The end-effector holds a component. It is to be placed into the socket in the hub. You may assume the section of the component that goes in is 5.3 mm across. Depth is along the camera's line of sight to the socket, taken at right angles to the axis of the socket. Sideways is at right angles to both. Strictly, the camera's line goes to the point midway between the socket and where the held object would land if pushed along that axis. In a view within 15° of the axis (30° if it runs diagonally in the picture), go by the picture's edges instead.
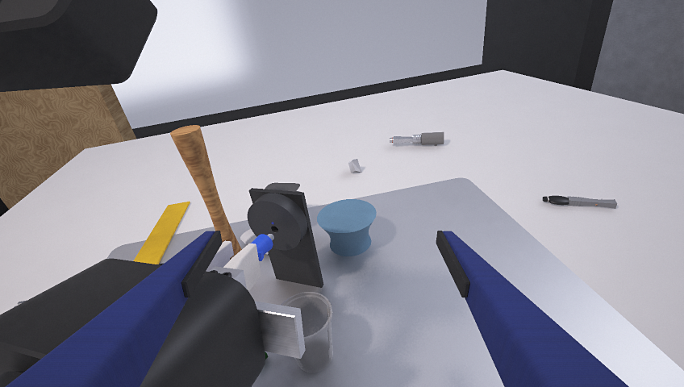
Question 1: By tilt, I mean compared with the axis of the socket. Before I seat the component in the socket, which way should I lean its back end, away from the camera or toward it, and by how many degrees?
Away from the camera, by 12 degrees.
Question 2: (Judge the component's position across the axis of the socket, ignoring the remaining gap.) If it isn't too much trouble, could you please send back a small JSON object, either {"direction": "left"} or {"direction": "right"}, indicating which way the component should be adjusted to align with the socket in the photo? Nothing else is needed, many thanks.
{"direction": "left"}
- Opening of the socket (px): (274, 229)
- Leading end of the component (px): (271, 236)
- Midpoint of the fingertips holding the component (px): (242, 258)
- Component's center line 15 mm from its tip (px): (260, 246)
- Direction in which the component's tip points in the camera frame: [0.30, -0.33, 0.89]
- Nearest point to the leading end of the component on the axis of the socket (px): (268, 236)
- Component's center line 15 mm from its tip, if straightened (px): (259, 250)
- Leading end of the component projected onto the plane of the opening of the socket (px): (277, 229)
